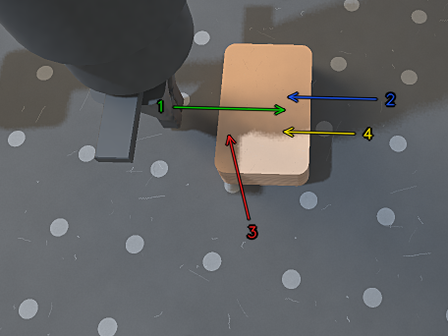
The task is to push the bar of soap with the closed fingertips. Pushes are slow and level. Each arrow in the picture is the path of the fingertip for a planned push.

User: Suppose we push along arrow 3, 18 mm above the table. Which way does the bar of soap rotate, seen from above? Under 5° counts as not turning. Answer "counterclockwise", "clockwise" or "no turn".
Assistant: clockwise
